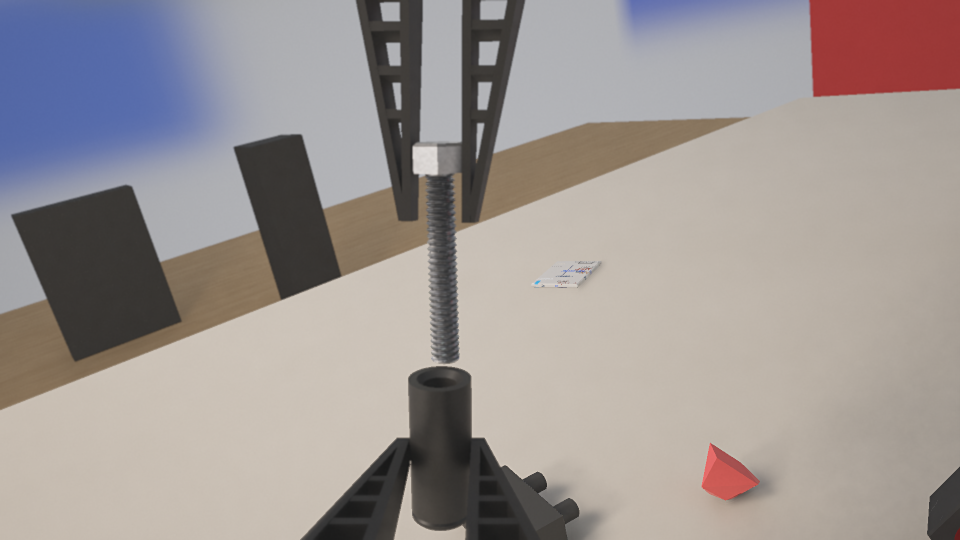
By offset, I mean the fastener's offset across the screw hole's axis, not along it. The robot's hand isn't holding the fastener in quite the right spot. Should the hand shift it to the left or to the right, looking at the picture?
It should shift it to the left.
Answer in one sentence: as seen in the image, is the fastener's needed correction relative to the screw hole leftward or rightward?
Its needed correction is leftward.
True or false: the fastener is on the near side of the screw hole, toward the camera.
False
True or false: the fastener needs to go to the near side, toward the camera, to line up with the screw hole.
True
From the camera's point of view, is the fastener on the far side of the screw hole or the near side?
The far side
